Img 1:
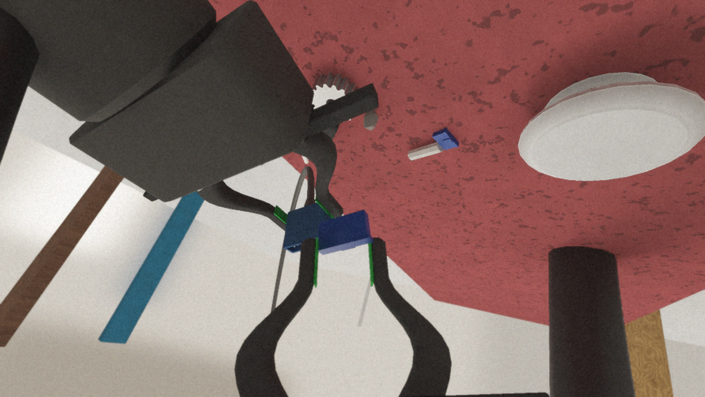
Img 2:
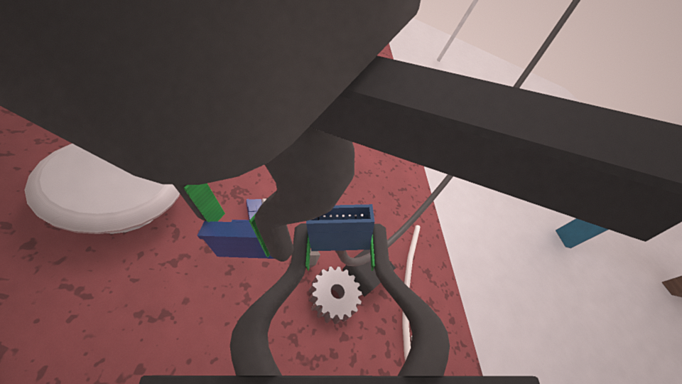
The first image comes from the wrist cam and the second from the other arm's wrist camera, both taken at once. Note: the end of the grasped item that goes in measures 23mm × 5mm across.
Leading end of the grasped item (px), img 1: [343, 218]
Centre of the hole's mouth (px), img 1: [306, 245]
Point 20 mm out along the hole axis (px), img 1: [303, 281]
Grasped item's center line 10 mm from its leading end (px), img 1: [344, 237]
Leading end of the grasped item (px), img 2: [251, 251]
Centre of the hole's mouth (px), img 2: [340, 213]
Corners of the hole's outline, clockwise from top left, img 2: [310, 208], [369, 207], [370, 218], [309, 220]
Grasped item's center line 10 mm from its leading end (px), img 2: [242, 236]
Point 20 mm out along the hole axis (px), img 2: [340, 180]
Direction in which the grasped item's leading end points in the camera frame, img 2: [0.04, 0.66, 0.75]
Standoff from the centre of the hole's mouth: 1 mm
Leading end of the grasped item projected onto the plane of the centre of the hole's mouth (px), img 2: [251, 252]
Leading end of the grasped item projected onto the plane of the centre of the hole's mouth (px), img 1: [343, 216]

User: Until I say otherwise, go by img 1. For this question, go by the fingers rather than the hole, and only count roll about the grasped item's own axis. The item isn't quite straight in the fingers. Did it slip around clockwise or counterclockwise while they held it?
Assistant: It slipped around counterclockwise, 24 degrees.

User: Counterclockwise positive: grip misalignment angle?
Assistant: +24°

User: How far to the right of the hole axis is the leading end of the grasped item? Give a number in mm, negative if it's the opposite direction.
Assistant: 17

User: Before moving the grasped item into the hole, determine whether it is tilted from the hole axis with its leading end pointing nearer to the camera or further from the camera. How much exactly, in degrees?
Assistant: 1° nearer

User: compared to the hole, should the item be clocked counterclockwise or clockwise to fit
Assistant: counterclockwise

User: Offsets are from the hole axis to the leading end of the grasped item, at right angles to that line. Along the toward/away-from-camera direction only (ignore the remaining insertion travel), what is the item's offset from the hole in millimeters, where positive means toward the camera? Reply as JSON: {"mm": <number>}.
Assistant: {"mm": 31}

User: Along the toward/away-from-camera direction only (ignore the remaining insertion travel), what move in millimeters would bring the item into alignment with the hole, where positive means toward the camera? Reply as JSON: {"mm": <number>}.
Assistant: {"mm": -31}

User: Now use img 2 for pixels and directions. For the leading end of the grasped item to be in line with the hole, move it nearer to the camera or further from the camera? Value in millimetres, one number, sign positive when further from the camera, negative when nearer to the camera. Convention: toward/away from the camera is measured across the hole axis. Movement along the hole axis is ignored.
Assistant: 7

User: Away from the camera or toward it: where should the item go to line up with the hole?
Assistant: Away from it
